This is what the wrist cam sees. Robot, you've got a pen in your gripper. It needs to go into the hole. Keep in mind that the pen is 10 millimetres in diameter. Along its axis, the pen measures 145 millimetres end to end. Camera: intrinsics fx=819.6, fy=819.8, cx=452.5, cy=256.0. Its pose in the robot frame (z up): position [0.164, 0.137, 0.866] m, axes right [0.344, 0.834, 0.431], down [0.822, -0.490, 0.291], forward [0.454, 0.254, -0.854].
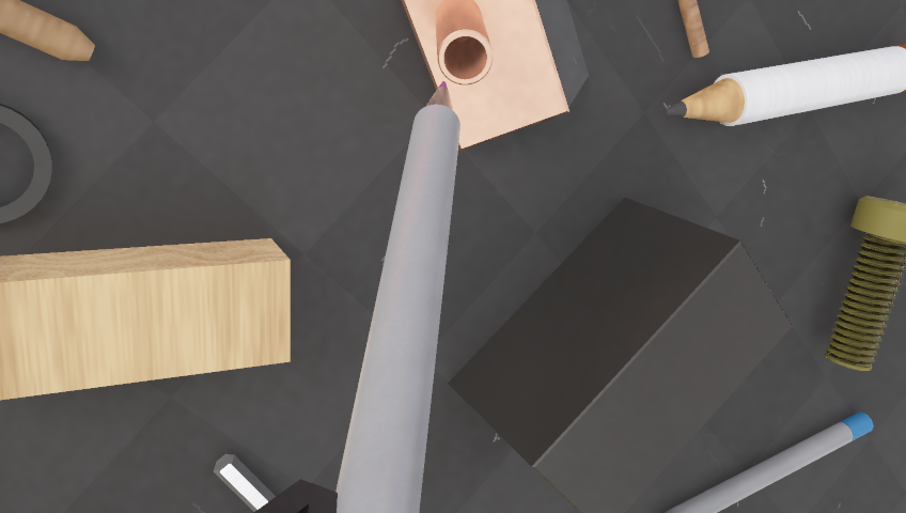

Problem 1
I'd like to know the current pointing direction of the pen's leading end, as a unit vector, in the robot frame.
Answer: [-0.10, 0.54, -0.84]
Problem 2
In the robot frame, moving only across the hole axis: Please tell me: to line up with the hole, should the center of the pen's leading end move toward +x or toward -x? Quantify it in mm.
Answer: -x, 0.9 mm
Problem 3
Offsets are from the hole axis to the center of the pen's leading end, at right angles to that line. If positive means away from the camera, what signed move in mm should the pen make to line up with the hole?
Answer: -2.3 mm
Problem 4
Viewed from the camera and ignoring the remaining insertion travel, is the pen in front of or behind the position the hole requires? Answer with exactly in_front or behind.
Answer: behind
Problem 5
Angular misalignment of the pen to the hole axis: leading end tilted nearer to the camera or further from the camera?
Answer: nearer
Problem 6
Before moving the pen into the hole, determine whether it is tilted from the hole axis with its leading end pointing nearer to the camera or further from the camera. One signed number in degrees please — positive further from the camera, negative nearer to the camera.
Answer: -7
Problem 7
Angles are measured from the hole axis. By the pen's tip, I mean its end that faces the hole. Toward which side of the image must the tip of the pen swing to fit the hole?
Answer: Left
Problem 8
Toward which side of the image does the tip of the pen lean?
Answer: Right
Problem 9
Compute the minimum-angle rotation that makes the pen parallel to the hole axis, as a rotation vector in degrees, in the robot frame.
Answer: [-8, -5, -2]
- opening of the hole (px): (465, 58)
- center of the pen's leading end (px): (443, 83)
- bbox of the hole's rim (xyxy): [443, 36, 487, 79]
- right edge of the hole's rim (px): (486, 55)
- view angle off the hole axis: 15°
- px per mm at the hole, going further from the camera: 4.1
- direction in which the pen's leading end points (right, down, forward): [0.06, -0.59, 0.81]
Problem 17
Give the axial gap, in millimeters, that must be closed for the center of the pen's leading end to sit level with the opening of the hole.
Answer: Hard to tell when looking along the axis: about 0 to 18 mm. A side view would help.
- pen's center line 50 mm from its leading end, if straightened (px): (450, 162)
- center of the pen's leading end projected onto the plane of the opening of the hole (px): (442, 70)
